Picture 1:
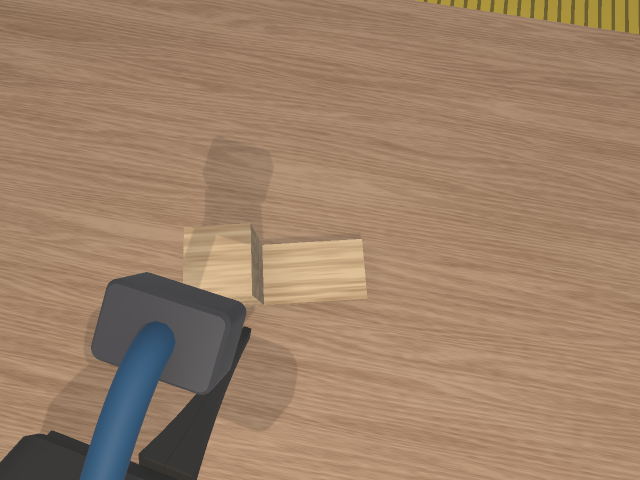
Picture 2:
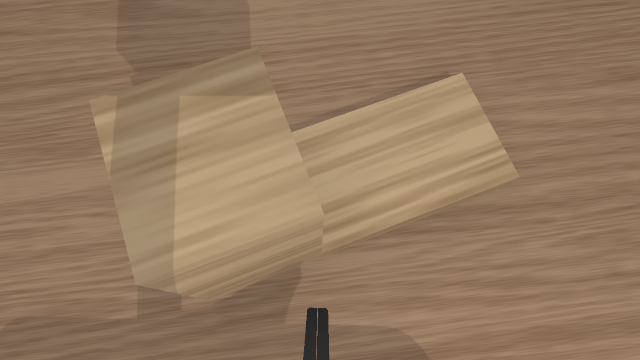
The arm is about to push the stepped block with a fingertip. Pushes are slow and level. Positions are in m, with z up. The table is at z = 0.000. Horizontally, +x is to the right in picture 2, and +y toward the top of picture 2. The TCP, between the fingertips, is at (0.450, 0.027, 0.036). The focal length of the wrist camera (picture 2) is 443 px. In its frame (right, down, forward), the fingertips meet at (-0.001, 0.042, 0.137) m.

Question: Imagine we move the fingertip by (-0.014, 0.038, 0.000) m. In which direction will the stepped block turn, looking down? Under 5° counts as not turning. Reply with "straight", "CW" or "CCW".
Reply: straight

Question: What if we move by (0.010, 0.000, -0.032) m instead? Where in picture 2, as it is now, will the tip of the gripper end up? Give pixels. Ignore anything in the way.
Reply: (344, 318)

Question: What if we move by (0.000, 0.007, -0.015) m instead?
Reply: (317, 296)

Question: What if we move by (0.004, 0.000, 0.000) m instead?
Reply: (330, 316)
